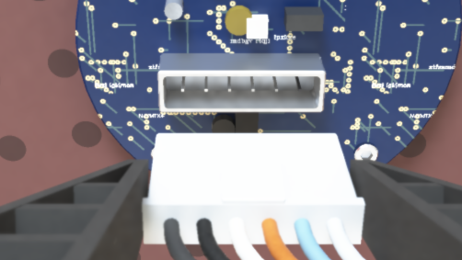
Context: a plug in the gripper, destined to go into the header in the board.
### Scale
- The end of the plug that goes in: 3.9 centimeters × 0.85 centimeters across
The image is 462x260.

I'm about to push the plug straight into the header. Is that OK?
Yes. It's lined up and straight, so push it straight in.
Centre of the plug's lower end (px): (246, 149)
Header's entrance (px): (241, 92)
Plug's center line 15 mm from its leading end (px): (249, 188)
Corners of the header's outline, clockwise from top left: (162, 76), (321, 76), (318, 108), (163, 108)
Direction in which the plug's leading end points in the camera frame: [0.00, -0.44, 0.90]
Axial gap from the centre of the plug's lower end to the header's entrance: 28.3 mm
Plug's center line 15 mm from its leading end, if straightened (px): (249, 188)
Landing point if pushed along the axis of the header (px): (241, 92)
